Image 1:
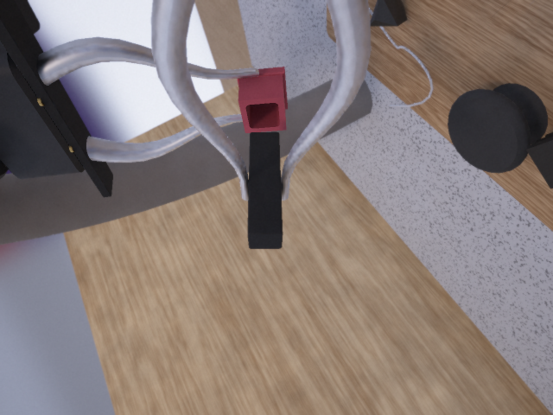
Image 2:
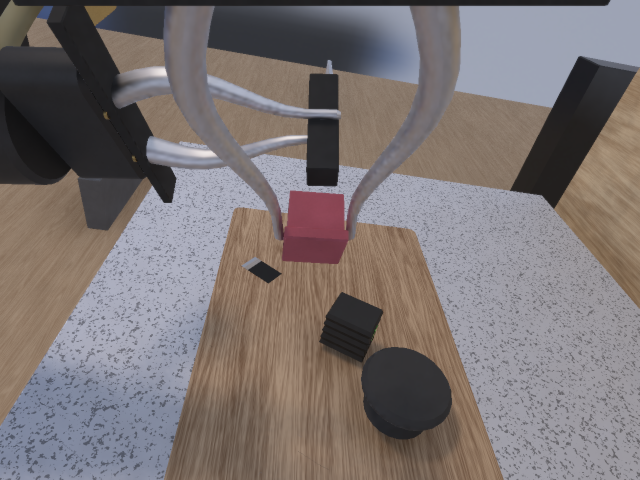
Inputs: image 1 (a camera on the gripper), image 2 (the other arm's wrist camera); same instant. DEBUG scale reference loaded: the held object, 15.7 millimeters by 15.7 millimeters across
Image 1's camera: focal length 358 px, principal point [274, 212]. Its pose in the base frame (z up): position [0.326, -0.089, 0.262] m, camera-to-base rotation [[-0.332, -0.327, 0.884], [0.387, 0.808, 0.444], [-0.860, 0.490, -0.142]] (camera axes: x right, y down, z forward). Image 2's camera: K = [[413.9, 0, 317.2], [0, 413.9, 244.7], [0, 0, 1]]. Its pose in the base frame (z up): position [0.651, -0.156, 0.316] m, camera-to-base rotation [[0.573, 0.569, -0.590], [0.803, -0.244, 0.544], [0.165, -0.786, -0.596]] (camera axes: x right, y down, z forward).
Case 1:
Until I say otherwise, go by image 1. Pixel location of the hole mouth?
[263, 116]
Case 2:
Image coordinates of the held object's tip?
[264, 141]
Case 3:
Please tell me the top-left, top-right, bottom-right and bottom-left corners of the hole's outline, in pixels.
[245, 105], [277, 102], [280, 126], [250, 128]
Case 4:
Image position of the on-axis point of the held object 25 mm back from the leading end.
[264, 178]
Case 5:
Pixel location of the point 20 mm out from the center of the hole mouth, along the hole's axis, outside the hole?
[263, 142]
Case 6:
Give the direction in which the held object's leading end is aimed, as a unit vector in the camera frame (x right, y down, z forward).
[-0.02, -0.85, 0.53]
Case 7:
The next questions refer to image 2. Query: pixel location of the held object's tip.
[322, 178]
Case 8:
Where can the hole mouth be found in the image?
[314, 205]
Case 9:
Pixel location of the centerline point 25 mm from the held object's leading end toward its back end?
[322, 137]
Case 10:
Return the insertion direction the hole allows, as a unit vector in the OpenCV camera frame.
[-0.02, 0.91, -0.41]
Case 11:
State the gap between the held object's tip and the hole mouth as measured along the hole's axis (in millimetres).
16.0
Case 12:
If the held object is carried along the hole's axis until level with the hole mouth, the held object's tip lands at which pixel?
[321, 206]
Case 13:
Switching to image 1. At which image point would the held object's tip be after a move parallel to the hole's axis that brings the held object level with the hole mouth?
[264, 120]
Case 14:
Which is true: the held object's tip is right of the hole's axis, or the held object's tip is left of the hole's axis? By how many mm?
0.7 mm right
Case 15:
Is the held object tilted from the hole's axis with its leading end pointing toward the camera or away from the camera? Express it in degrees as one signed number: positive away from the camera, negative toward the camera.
0.0
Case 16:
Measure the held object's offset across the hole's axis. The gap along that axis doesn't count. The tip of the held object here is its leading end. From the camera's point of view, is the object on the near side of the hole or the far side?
The far side.
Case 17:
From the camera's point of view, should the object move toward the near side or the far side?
Toward the near side.
